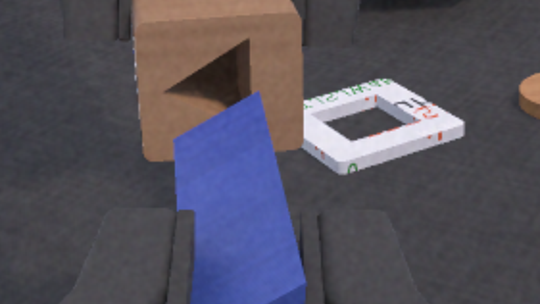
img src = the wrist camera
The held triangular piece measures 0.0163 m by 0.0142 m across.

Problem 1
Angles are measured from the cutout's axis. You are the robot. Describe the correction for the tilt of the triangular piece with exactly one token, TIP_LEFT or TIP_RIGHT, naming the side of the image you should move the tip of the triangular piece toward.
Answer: TIP_LEFT
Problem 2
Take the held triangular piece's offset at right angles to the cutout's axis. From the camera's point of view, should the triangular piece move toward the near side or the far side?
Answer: Toward the near side.
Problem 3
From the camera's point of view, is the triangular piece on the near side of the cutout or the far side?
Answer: The far side.
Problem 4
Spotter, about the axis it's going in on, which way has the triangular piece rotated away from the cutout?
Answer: Clockwise
